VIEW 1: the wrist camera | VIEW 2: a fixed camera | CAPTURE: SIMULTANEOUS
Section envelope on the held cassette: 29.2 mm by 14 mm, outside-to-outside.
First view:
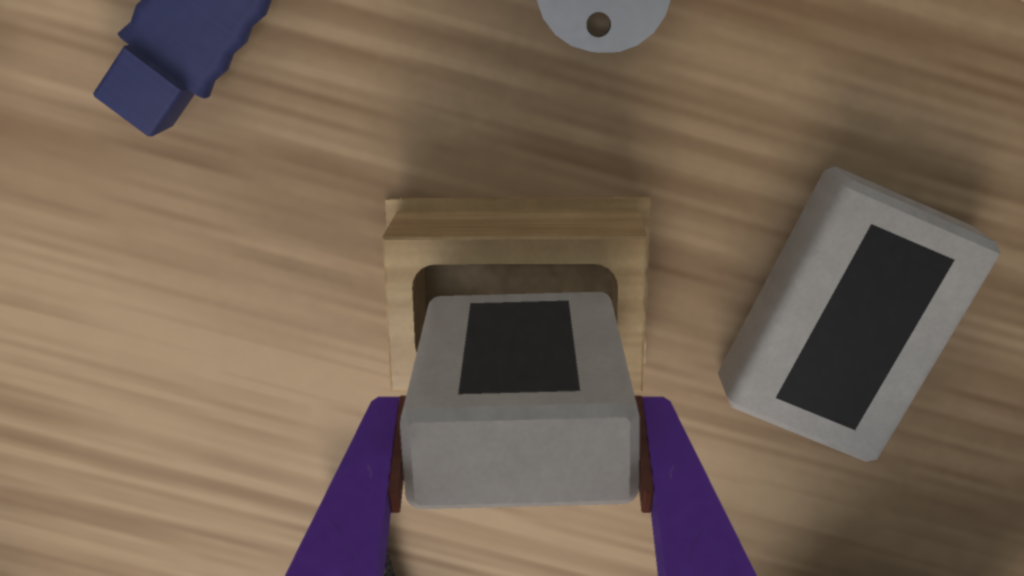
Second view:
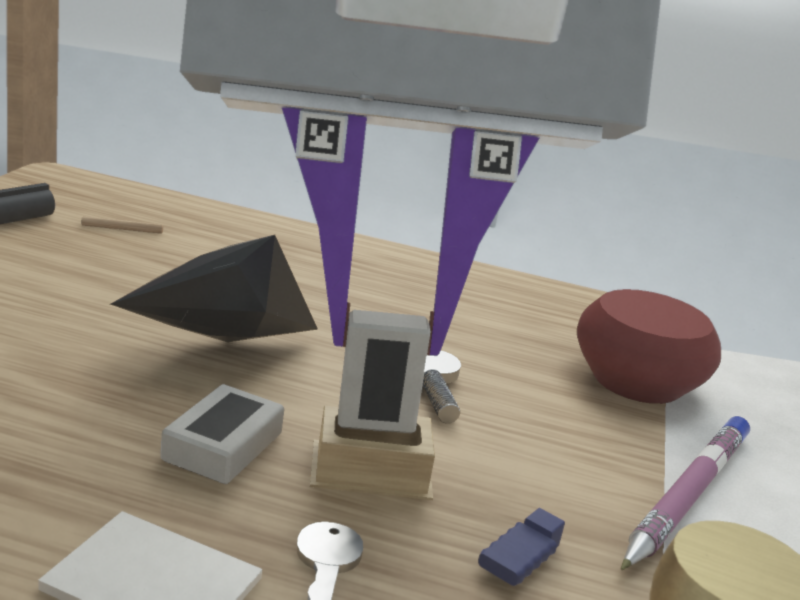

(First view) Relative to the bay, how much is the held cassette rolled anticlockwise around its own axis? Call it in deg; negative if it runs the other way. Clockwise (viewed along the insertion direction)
1

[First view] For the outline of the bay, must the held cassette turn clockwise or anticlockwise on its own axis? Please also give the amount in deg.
clockwise, 1°
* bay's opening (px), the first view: (515, 316)

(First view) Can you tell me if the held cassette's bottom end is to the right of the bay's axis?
yes

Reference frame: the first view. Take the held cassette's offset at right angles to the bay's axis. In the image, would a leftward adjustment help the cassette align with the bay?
Yes
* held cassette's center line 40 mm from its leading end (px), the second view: (388, 327)
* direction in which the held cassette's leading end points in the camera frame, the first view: [0.00, -0.33, 0.94]
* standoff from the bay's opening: 1.5 mm

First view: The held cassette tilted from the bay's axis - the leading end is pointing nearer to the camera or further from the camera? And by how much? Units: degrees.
nearer, 1°
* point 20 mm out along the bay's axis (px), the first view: (510, 364)
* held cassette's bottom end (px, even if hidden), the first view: (520, 332)

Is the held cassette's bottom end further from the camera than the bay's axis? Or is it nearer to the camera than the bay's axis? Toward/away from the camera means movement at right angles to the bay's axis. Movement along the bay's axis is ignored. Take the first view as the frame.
further

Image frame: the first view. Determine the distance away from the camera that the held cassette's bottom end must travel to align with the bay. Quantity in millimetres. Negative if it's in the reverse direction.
-2.0
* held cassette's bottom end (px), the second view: (376, 422)

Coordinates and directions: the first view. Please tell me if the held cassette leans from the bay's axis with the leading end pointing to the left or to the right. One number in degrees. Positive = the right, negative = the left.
-2

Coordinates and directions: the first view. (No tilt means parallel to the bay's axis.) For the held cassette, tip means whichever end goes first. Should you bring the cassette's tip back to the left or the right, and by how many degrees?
The right, 2°
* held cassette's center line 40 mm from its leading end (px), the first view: (520, 449)
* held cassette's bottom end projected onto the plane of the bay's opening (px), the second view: (375, 426)
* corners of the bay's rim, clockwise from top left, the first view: (411, 264), (618, 263), (616, 367), (415, 367)
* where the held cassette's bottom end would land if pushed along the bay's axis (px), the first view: (521, 328)
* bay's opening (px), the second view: (378, 429)

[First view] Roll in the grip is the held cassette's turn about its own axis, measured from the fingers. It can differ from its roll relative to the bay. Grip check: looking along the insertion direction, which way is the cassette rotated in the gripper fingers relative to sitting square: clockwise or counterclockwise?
Counterclockwise
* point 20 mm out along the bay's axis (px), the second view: (385, 383)

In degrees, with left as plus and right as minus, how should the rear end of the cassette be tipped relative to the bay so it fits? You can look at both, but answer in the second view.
-2°

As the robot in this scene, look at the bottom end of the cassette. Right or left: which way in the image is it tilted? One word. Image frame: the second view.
right
